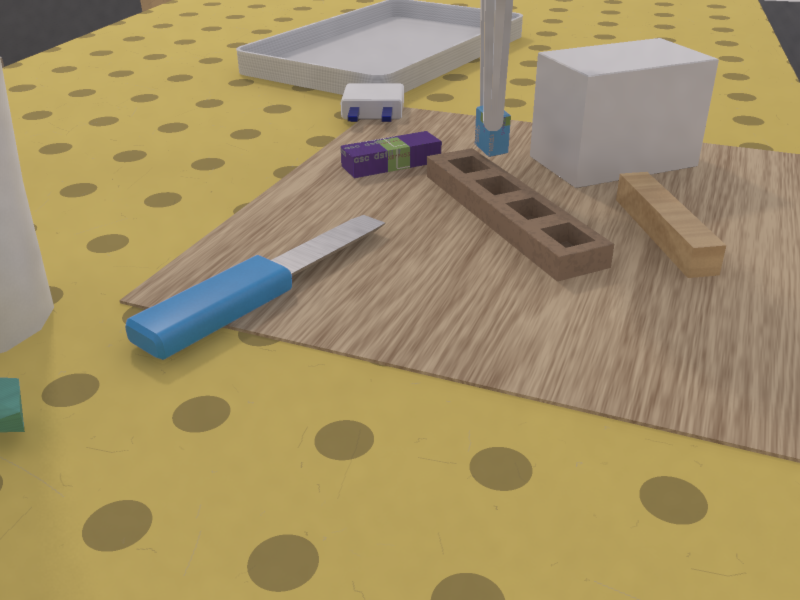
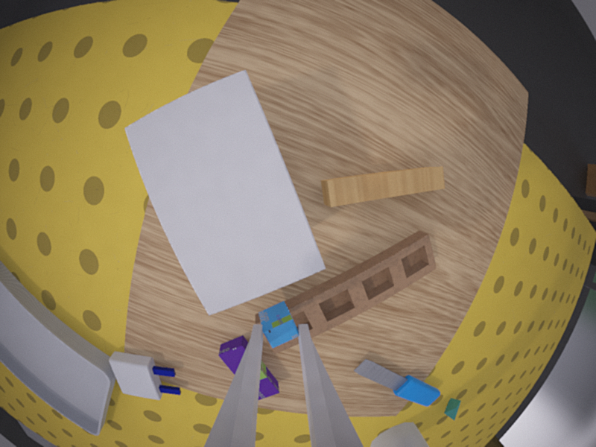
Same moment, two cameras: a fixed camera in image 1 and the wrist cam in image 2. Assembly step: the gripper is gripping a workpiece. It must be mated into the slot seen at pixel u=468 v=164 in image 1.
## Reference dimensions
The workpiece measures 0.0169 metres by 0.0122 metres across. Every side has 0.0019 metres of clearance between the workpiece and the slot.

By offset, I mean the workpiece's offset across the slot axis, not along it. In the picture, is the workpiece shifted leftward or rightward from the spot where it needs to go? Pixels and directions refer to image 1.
It's shifted rightward.
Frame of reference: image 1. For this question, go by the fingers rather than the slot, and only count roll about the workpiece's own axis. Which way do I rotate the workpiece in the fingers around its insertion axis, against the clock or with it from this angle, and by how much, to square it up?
With the clock, 23°
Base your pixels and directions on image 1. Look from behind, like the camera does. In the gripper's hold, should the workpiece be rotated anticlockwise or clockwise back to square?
It should be rotated clockwise by 23 degrees.
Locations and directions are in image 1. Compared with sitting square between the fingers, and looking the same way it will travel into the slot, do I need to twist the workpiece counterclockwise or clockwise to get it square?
clockwise
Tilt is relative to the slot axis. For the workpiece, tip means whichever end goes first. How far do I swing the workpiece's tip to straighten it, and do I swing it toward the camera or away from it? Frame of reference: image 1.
6°, toward the camera
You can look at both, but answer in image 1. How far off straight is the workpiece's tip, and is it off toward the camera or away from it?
6°, away from the camera
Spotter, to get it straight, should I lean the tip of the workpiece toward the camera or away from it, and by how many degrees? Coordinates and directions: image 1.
Toward the camera, 6°
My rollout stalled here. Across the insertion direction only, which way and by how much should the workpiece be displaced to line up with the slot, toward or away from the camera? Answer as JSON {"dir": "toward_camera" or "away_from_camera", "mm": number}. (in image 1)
{"dir": "toward_camera", "mm": 13.4}
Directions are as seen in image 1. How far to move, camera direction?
13.4 mm toward the camera.
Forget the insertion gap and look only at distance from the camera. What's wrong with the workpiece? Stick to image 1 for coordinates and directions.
Too far from the camera.
